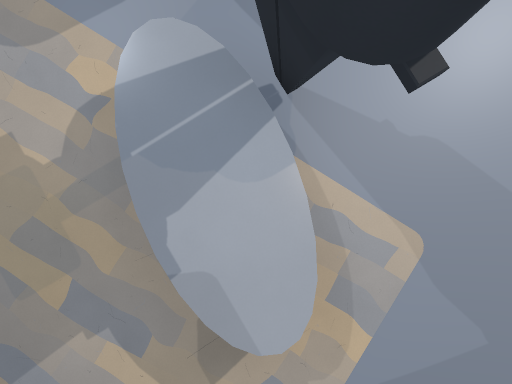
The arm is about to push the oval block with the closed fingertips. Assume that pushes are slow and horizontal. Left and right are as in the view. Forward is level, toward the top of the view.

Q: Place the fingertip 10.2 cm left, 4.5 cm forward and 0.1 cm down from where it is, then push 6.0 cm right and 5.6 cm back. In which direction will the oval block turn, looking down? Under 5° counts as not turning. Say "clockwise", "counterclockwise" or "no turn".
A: clockwise
